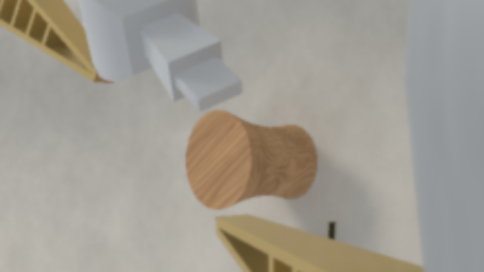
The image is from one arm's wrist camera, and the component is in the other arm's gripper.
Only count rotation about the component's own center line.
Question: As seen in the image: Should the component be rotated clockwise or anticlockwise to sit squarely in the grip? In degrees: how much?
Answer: Clockwise, 31 degrees
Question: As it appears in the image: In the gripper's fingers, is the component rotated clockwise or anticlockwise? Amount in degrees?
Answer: Anticlockwise, 31 degrees
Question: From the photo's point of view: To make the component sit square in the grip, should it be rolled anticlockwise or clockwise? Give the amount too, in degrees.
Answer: Clockwise, 31 degrees
